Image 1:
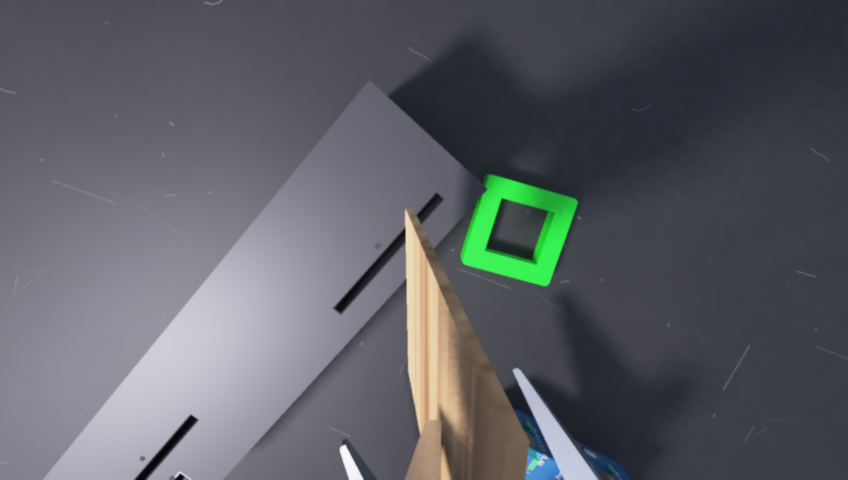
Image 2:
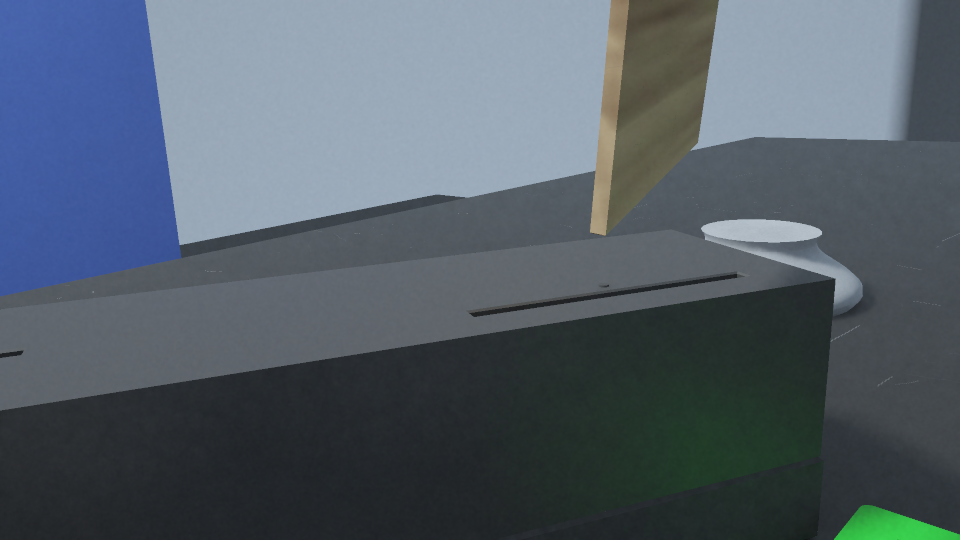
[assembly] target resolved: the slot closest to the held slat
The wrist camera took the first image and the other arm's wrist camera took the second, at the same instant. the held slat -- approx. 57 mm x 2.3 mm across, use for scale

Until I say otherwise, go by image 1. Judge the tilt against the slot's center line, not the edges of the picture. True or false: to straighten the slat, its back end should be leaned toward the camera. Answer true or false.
true

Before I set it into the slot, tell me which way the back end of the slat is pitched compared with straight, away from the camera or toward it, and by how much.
Away from the camera by 6°

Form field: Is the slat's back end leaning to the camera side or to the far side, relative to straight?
The back end leans 6° to the far side.

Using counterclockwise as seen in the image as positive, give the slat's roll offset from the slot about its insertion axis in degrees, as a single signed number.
42

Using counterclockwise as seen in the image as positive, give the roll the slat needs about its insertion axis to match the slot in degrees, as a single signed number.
-42

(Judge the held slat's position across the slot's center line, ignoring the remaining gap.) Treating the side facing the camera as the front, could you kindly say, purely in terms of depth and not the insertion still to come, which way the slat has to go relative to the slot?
Toward the front

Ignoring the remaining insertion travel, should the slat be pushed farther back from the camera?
No.

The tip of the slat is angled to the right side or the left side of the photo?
It is angled to the left side.

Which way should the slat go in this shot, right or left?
It should go left.

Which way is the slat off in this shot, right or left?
It's off to the right.
